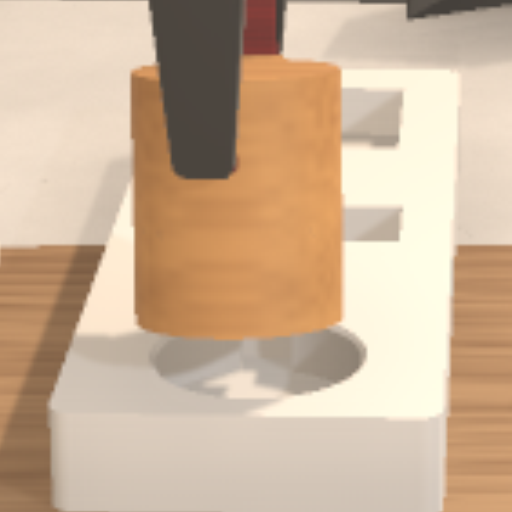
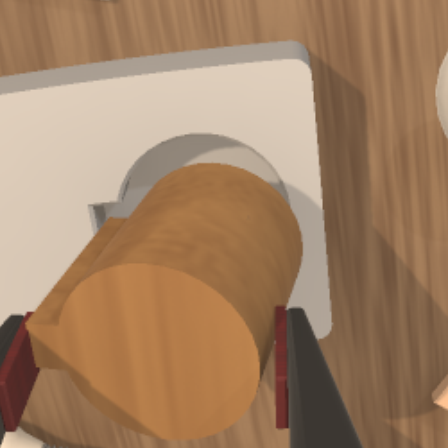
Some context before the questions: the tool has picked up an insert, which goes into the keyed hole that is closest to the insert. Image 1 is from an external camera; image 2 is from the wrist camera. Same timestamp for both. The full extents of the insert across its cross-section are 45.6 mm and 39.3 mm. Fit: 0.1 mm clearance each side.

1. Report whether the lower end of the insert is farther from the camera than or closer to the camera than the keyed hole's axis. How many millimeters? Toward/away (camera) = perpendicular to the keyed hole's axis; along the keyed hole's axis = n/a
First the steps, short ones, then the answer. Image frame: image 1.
Image 1: leading end at (239, 318), keyed hole at (258, 354)
Image 2: leading end at (218, 242), keyed hole at (203, 216)
Let g be the gap along the axis, d the offset away from image 1's camera, and s the offset to the right in image 1
s ≈ -3.4 mm
In image 1 it looks 6.7 mm out along the axis: 0.92 g + 0.39 d = 6.7
In image 2 it looks 4.4 mm across the axis (right is positive): -0.92 d - 0.38 s = 4.4
Solving: g = 8.7 mm, d = -3.4 mm
Answer: Closer, 3.4 mm
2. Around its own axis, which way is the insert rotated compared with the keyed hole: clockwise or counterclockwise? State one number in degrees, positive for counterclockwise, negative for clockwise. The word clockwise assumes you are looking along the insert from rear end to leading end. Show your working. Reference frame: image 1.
Across its leading end, its midline runs from (138, 317) to (342, 319)
Matched to the keyed hole, that would run from (137, 319) to (342, 318)
So it's rolled about 4° clockwise
Answer: -4
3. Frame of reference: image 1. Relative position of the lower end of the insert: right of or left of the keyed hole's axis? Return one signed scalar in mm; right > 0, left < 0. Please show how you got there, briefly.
Leading end at (239, 318), keyed hole at (258, 354)
Gap along the axis ≈ 8.7 mm
Pushed straight in, it lands at (240, 361)
Its miss has a component of 17.8 px left
Scale that way ≈ 5.27 px/mm
Offset = 17.8 / 5.27 = 3.4 mm
Answer: -3.4
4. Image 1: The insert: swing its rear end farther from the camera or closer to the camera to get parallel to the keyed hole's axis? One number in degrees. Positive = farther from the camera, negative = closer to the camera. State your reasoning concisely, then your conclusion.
If it were straight, the insert would be seen about 68° from end-on
It's seen about 79° from end-on
Its rear end leans 79 - 68 = 11° farther from the camera, so its leading end points closer to the camera
Answer: -11
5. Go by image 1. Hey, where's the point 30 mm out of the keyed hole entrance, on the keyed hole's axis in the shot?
(256, 205)
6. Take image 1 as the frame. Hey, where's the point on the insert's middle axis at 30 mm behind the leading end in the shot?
(237, 159)
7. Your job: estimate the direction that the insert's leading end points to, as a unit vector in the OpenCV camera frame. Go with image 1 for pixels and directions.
[0.01, 1.00, 0.08]
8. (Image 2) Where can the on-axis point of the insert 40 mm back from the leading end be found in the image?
(166, 337)
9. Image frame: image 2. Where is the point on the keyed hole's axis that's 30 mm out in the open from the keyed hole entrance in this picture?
(192, 274)
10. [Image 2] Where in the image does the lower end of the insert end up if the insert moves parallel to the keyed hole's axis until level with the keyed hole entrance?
(220, 227)
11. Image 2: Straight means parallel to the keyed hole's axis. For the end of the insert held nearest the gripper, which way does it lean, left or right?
left
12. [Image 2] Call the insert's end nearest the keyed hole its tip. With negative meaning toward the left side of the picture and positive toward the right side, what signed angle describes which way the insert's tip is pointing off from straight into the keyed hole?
+10°
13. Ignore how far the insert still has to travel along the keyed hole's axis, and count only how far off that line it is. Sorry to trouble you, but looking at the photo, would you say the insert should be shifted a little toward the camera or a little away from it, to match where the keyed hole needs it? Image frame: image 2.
toward
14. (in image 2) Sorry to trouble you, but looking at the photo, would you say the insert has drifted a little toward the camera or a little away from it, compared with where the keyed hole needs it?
away
